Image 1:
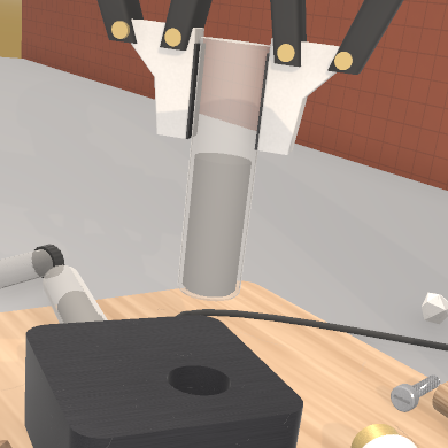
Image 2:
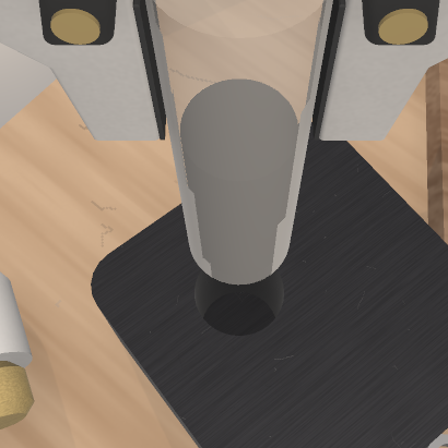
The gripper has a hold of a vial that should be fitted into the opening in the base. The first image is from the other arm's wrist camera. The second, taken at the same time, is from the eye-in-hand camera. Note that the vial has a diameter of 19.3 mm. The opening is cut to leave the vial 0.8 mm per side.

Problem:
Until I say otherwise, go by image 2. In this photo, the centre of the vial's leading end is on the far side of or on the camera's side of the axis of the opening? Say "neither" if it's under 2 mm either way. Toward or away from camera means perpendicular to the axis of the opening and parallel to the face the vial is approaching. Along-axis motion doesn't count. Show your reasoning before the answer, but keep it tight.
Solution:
Image 2: lower end at (239, 238), opening at (239, 291)
Image 1: lower end at (208, 290), opening at (199, 380)
Let g be the gap along the axis, d the offset away from image 2's camera, and s the offset to the right in image 2
s ≈ 0.0 mm
In image 2 it looks 10.2 mm out along the axis: 0.31 g + 0.95 d = 10.2
In image 1 it looks 27.5 mm out along the axis: 0.89 g - 0.44 d + 0.1 s = 27.5
Solving: g = 31.2 mm, d = 0.6 mm
Answer: neither

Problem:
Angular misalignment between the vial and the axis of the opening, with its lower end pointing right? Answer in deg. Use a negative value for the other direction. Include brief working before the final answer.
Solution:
Lower end at (239, 238)
50 mm back along its center line: (239, 89)
If it were straight, that would be at (239, 90)
The difference has a component of 0.1 px left
At about 7.92 px/mm, that's 0.1 / 7.92 = 0.0 mm
Its rear end leans asin(0.0 / 50) = 0° that way
Answer: 0

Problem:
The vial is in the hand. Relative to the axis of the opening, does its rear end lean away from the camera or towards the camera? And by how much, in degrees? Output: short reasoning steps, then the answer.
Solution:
Lower end at (239, 238)
50 mm back along its center line: (239, 89)
If it were straight, that would be at (239, 90)
The difference has a component of 0.1 px away from the camera
At about 6.67 px/mm, that's 0.1 / 6.67 = 0.0 mm
Its rear end leans asin(0.0 / 50) = 0° that way
Answer: 0°
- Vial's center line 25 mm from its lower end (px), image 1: (217, 211)
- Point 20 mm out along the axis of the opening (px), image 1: (205, 323)
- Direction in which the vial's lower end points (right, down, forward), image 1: [-0.12, 0.92, 0.37]
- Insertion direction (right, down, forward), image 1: [-0.12, 0.92, 0.37]
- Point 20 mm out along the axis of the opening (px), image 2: (239, 262)
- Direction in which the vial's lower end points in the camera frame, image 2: [0.00, 0.39, 0.92]
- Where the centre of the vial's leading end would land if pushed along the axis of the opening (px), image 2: (239, 288)
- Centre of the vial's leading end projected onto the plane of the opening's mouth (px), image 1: (198, 381)
